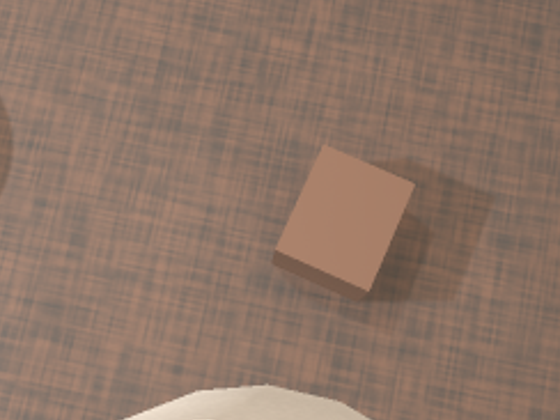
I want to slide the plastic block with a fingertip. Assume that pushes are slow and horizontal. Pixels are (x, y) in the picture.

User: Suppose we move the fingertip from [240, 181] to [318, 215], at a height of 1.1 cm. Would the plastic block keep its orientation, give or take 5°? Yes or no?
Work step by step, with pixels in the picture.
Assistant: In the picture, it goes mostly right.
The center of mass is at [340, 225].
The push's line passes through the center of mass.
Pushing right, through the center of mass, slides it with almost no turn.
Answer: Yes
